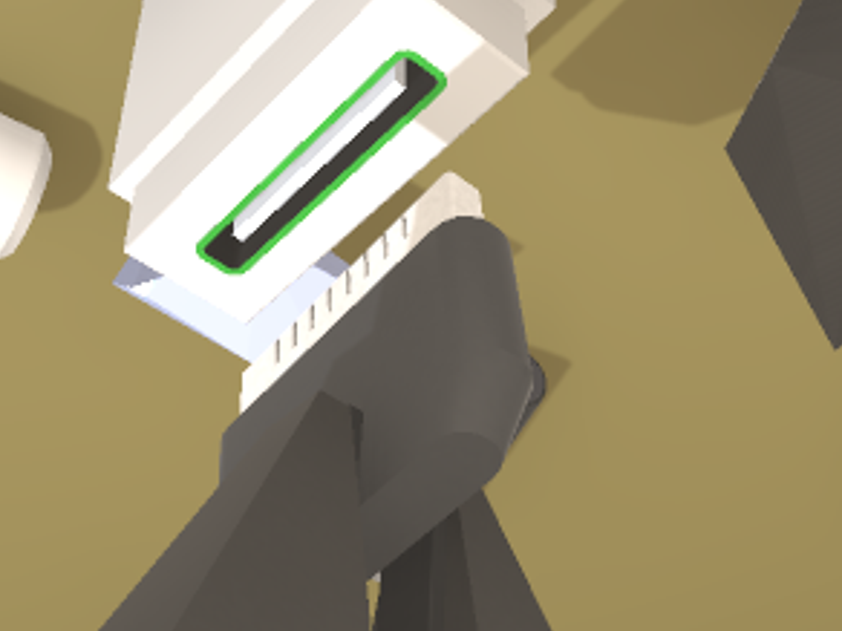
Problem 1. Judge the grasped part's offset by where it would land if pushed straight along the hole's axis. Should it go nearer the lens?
Yes
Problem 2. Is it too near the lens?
No
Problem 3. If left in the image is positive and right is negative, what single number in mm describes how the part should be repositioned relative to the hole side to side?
+4 mm
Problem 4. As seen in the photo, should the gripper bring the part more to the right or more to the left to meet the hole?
It should bring it more to the left.
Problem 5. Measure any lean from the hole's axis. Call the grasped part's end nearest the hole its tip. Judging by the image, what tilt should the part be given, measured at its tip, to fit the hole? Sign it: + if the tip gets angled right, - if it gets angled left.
3°
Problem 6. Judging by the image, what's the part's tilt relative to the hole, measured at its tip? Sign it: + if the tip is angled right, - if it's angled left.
-3°
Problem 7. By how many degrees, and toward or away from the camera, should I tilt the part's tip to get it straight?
7 degrees, toward the camera.
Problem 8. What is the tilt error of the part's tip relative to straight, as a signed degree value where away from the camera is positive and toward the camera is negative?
+7°
